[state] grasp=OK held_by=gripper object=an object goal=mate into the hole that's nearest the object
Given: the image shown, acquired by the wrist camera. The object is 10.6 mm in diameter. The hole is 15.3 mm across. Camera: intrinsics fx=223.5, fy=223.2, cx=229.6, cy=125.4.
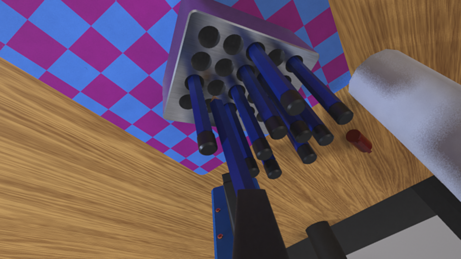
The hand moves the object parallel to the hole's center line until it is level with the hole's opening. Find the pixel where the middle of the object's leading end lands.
(211, 88)

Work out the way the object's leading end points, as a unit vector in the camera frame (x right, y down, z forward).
[-0.22, -0.58, 0.78]

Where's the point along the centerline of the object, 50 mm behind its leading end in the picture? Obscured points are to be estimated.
(226, 135)

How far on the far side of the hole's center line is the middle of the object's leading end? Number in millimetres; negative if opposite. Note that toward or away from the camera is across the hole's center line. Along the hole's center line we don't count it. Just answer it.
-1.0

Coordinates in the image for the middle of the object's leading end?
(213, 95)

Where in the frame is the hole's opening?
(216, 87)

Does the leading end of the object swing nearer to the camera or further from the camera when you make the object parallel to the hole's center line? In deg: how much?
Nearer, 5.4°

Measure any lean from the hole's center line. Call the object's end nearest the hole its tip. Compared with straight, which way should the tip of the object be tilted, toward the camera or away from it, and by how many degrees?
Toward the camera, 5.4°

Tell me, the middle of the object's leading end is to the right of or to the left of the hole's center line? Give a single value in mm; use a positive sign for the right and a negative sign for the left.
-4.2

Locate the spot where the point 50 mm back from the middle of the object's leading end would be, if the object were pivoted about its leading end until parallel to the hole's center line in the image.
(227, 141)
